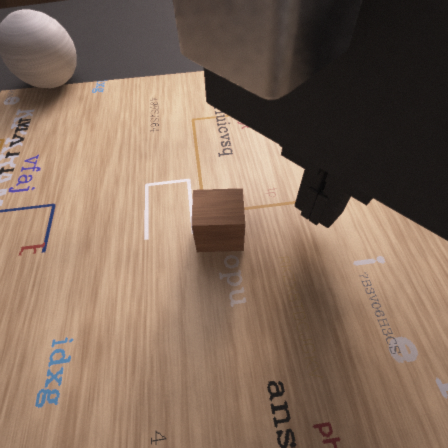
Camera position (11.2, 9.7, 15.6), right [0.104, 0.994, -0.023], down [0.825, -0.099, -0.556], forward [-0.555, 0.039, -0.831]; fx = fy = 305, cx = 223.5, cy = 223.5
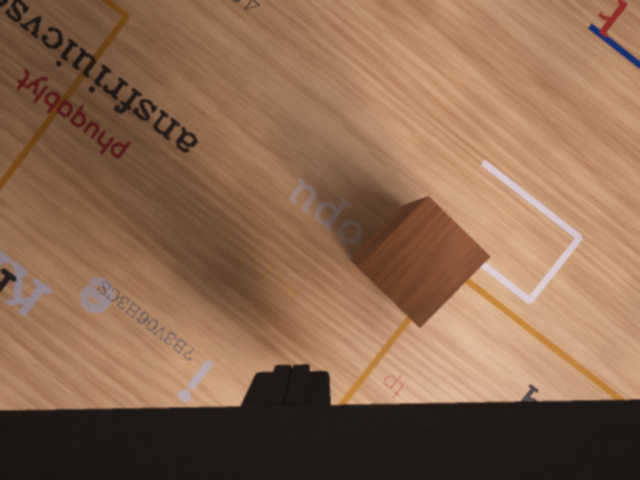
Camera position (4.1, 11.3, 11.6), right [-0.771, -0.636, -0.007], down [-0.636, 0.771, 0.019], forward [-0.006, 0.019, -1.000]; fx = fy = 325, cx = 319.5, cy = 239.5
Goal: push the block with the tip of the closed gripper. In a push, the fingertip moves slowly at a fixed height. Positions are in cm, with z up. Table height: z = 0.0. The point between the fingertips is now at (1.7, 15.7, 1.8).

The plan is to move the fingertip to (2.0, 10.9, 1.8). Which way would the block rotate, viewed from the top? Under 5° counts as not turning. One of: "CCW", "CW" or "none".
CW
